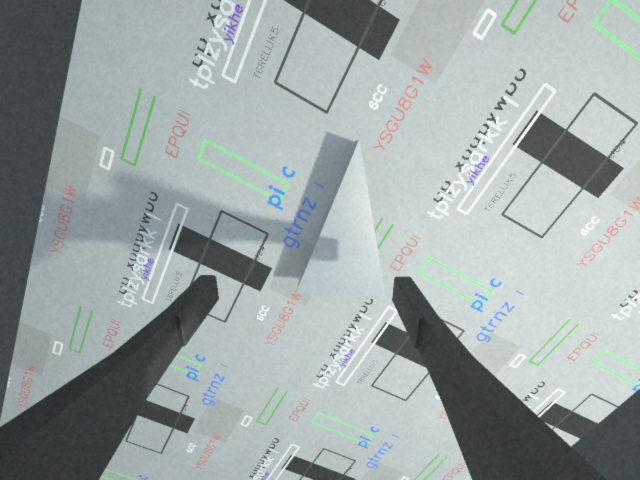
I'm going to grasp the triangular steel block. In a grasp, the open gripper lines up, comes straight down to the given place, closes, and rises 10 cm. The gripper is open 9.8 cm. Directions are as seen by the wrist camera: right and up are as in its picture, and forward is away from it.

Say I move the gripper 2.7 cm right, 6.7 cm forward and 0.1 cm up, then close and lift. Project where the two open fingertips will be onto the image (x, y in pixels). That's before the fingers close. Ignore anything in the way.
[282, 271] and [403, 271]

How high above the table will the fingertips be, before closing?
1.3 cm

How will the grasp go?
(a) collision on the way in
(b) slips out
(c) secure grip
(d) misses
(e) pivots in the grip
e
